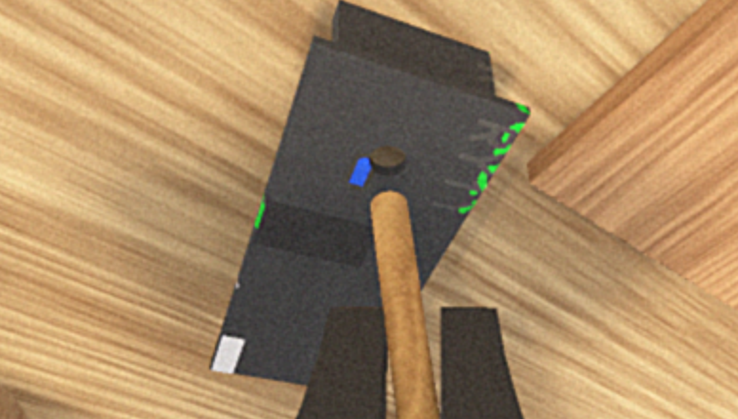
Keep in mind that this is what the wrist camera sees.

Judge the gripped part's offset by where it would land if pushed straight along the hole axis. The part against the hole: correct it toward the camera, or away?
away

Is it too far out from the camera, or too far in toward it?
Too far in toward the camera, 0.9 mm.

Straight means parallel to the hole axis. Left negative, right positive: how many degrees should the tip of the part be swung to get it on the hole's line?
5°
